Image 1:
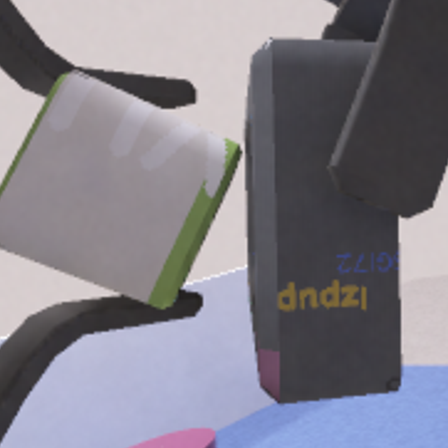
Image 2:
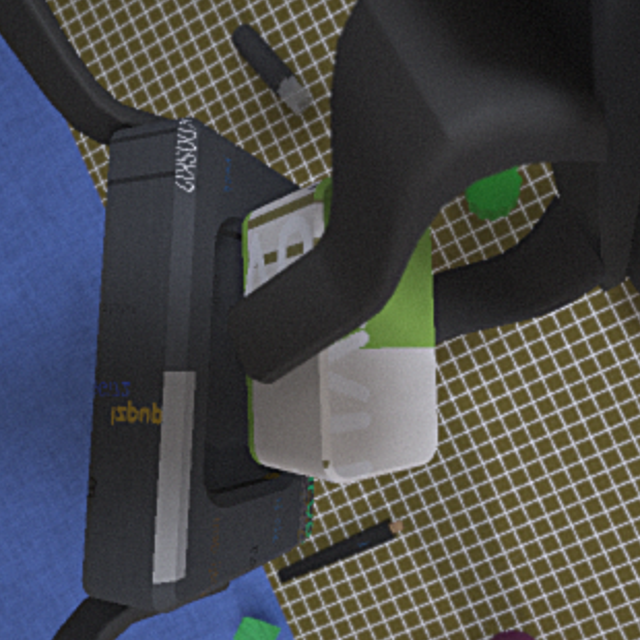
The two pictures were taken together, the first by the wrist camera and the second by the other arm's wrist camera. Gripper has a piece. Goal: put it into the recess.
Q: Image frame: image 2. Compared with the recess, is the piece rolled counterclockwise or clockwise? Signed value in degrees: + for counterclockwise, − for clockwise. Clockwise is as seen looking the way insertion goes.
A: 5
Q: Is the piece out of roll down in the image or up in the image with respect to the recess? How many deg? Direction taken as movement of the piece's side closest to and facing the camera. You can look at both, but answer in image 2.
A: down, 5°
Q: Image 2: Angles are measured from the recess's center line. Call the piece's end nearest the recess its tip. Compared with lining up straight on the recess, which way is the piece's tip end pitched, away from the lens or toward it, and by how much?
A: Away from the lens, 25°
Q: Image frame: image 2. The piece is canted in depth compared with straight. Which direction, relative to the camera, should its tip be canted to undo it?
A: Toward the camera
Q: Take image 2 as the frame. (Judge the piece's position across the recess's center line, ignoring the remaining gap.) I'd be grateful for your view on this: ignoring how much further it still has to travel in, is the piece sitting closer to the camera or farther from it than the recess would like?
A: farther
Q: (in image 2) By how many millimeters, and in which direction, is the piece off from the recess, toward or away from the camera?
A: 2.8 mm away from the camera
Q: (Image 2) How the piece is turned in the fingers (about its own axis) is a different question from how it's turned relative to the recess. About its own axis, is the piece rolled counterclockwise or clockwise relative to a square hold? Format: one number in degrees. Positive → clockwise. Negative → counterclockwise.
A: -4
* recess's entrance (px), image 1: [249, 211]
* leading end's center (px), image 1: [208, 229]
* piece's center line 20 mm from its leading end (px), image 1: [80, 176]
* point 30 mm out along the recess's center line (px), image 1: [50, 217]
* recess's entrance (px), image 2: [264, 362]
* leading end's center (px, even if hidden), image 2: [302, 337]
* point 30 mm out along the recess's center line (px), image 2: [418, 364]
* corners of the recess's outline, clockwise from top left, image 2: [224, 221], [304, 256], [295, 476], [210, 500]
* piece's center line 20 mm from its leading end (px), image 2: [373, 331]
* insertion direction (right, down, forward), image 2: [-0.94, 0.00, 0.35]
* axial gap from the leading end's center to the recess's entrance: 6.4 mm
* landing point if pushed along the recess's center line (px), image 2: [273, 337]
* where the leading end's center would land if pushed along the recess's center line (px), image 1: [250, 228]
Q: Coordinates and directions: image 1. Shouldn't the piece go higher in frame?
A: Yes
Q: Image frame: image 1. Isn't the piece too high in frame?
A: No
